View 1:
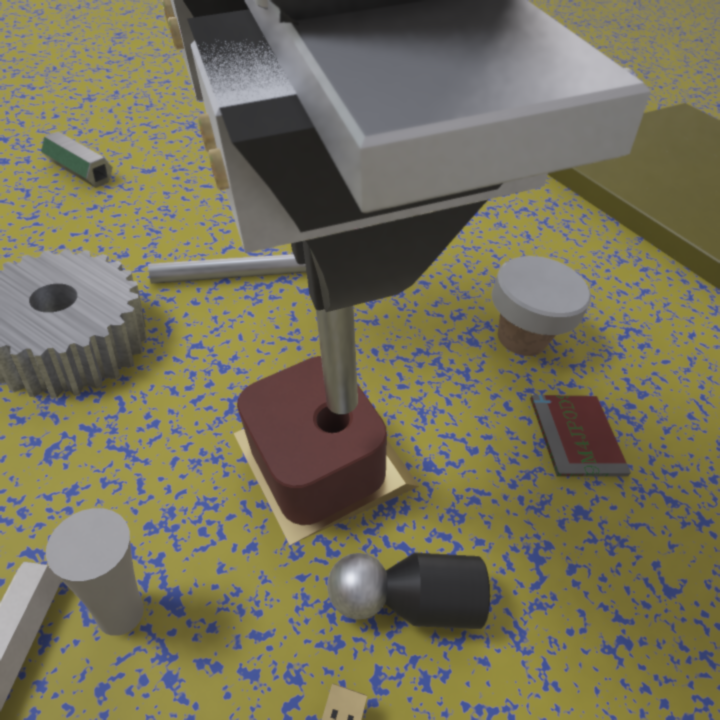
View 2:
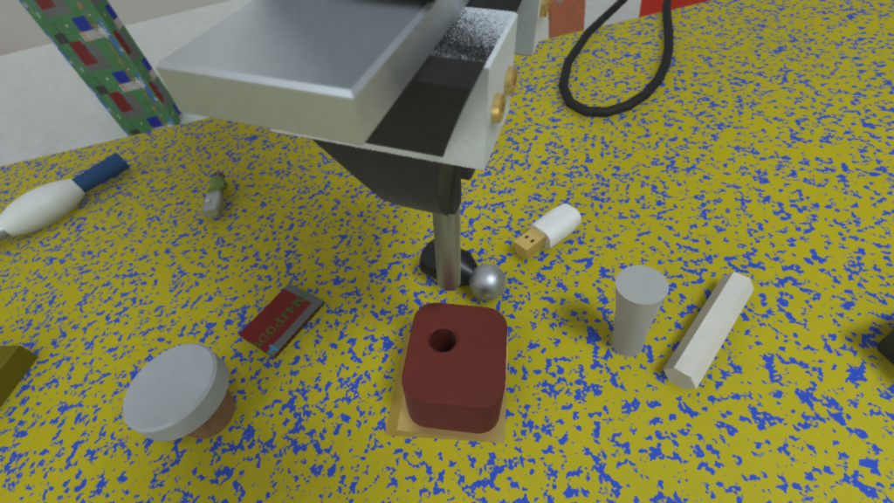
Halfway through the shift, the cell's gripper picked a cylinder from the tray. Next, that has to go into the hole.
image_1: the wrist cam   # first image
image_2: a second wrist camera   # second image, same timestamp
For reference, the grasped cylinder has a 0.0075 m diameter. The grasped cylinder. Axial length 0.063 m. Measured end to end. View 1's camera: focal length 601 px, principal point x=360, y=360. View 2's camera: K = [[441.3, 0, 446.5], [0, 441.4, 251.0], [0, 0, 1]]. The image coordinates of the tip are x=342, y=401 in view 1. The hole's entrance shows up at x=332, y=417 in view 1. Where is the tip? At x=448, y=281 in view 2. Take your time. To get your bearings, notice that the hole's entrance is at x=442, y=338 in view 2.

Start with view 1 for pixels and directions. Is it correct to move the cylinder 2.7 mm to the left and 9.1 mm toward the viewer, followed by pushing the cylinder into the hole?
Not yet. That move goes the wrong way. Shift the cylinder 2.7 mm to the left and 9.1 mm away from the viewer. Then push it straight in.
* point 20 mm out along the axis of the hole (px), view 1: x=328, y=371
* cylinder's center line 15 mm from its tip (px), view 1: x=338, y=359
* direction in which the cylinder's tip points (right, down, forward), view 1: [0.03, 0.65, 0.76]
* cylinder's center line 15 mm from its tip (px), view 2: x=447, y=250
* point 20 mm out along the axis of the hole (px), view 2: x=441, y=304
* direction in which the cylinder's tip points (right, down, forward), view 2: [0.03, 0.65, 0.76]
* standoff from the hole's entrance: 19.7 mm
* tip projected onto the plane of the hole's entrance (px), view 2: x=449, y=315
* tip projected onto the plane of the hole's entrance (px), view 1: x=345, y=445
